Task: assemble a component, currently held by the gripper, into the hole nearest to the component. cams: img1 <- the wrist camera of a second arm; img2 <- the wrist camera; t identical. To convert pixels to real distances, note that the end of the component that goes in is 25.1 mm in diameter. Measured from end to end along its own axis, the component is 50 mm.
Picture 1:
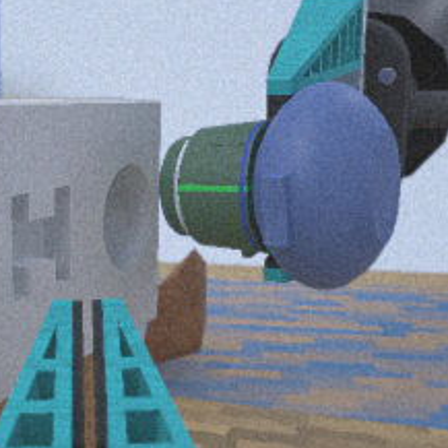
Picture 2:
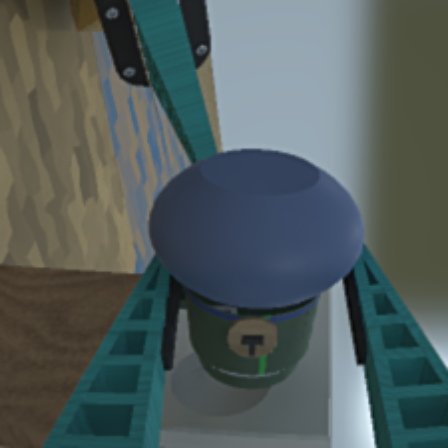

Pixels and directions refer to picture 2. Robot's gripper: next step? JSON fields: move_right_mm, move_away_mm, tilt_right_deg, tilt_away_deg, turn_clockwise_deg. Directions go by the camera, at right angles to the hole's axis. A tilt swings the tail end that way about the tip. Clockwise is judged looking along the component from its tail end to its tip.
{"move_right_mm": -7.4, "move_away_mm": 5.7, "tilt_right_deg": -5, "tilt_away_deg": -3, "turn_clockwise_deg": 0}
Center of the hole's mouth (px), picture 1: (128, 217)
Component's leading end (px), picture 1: (182, 186)
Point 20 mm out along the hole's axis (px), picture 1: (201, 224)
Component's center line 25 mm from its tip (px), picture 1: (277, 186)
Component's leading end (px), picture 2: (248, 357)
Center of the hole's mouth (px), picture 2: (221, 379)
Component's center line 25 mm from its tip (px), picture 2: (253, 272)
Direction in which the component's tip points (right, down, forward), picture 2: [-0.08, 0.90, 0.43]
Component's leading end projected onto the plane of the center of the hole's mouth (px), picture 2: (250, 392)
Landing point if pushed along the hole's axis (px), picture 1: (137, 183)

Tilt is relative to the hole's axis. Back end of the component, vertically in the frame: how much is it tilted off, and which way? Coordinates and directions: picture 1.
3.4°, up

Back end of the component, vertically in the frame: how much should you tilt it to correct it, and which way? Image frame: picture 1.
3.4°, down
